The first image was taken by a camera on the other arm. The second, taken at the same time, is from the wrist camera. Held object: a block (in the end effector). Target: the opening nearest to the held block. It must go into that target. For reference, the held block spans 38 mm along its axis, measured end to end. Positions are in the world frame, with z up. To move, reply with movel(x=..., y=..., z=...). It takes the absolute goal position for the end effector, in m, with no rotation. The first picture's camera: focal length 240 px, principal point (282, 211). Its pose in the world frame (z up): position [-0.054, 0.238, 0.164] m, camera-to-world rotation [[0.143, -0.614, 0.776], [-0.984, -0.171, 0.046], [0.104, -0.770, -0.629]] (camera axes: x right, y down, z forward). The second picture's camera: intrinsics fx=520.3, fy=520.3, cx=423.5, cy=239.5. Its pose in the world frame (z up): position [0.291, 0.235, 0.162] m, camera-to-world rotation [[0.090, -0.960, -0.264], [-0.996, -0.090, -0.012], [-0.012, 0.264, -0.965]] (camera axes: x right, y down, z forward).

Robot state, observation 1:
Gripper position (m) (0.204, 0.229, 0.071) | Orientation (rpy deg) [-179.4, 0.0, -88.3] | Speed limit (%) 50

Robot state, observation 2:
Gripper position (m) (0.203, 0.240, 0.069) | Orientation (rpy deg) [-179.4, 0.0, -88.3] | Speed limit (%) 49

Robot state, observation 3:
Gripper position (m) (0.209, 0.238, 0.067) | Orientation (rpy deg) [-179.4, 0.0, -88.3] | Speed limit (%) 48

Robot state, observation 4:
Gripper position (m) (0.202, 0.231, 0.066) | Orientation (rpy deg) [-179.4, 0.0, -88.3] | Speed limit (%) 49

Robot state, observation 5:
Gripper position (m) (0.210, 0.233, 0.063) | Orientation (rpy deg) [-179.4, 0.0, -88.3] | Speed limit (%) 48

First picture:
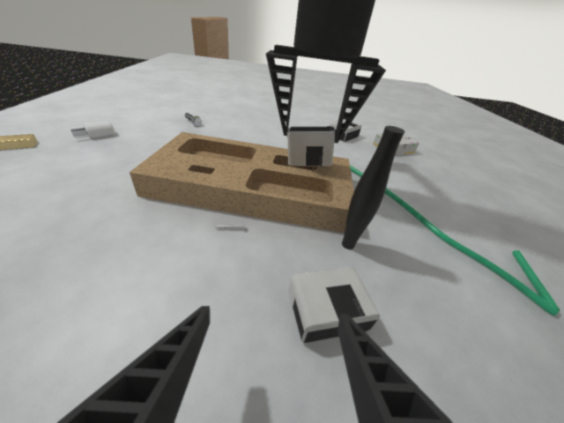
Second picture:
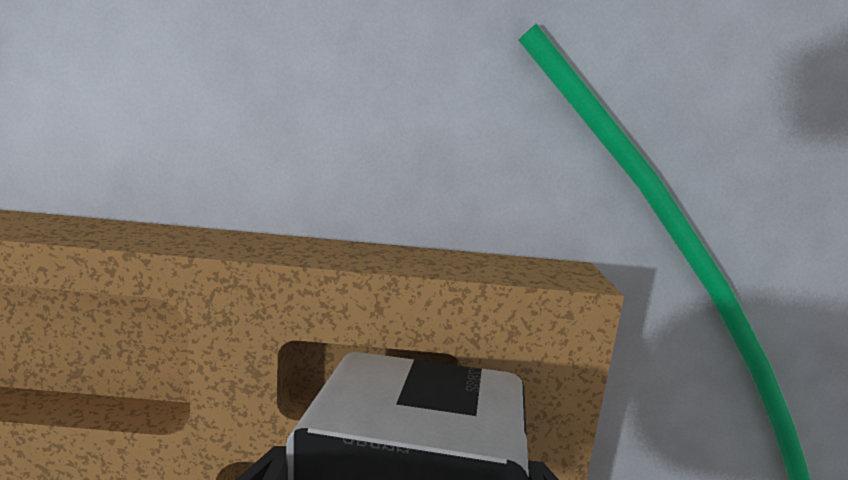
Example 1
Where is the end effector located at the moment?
(0.210, 0.233, 0.063)
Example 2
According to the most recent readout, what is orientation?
[-179.4, 0.0, -88.3]
